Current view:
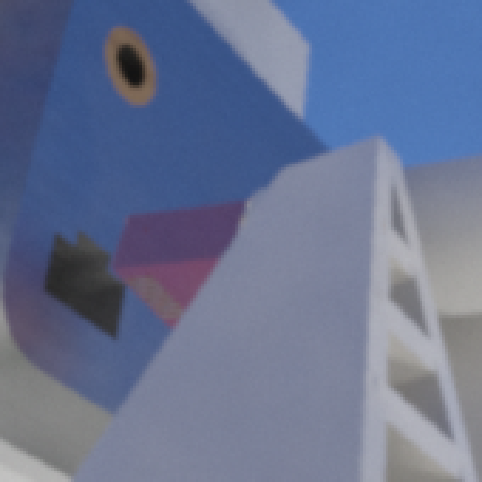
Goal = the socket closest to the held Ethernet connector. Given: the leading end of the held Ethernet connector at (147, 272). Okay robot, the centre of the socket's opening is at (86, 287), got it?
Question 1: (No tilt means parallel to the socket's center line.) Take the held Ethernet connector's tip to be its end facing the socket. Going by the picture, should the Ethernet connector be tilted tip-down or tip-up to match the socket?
tip-down
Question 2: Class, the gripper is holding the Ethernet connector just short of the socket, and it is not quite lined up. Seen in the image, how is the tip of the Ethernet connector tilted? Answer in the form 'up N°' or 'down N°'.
up 7°
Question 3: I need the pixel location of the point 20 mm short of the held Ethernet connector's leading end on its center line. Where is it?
(316, 255)
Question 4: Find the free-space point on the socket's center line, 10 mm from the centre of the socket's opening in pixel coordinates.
(158, 270)
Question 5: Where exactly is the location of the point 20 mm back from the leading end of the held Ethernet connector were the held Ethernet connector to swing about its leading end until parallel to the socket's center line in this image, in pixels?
(310, 232)
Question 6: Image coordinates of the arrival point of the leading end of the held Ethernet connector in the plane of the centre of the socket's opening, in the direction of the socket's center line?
(86, 286)
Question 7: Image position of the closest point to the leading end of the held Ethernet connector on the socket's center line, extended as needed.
(147, 273)
